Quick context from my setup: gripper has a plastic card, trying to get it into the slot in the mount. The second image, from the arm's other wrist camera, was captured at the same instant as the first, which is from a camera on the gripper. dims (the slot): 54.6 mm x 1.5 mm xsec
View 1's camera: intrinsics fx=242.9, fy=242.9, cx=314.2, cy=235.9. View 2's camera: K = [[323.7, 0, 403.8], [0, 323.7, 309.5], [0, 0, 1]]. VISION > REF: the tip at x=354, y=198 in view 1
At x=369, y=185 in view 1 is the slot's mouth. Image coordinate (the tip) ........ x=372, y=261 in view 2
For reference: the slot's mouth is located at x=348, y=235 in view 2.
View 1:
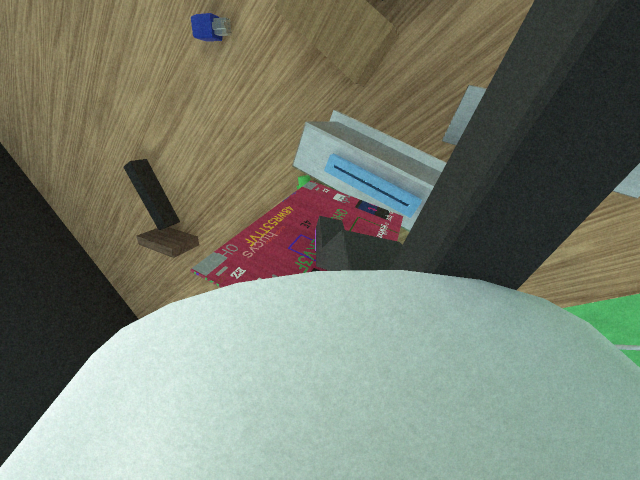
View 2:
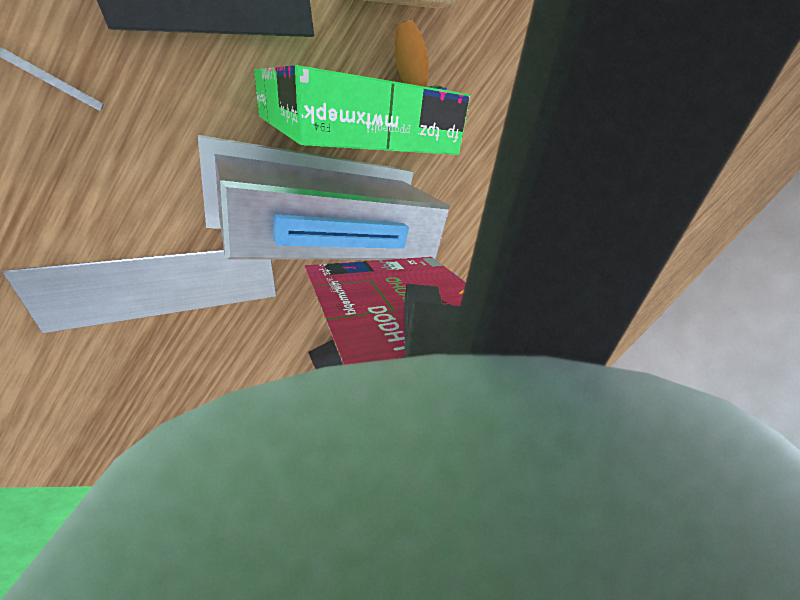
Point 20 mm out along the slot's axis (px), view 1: x=360, y=192
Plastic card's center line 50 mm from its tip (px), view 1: x=320, y=244
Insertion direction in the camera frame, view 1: [0.45, -0.39, 0.81]
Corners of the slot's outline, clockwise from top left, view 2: x=290, y=231, x=396, y=235, x=396, y=238, x=290, y=234
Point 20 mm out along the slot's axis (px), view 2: x=363, y=251
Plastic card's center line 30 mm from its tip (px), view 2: x=400, y=292
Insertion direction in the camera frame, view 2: [-0.46, -0.52, 0.72]
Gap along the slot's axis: 30.7 mm
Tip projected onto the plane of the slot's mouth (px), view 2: x=347, y=234
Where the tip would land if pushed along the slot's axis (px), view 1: x=369, y=185
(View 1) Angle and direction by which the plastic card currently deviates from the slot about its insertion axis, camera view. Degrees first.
6° counterclockwise
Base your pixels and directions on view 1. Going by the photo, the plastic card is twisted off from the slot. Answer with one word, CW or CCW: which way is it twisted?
CCW
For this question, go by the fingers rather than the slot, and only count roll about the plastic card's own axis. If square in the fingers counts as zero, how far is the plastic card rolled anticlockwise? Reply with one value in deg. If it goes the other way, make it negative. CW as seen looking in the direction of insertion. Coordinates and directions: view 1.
0
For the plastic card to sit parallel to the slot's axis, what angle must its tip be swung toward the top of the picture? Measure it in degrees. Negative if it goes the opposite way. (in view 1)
-5
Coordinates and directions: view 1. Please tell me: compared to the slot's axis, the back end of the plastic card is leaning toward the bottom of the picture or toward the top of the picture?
Down
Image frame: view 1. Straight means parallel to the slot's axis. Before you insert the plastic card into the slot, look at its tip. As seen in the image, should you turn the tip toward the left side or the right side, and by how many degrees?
The right side, 4 degrees
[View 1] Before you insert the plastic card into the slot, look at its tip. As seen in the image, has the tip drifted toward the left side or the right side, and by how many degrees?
The left side, 4 degrees
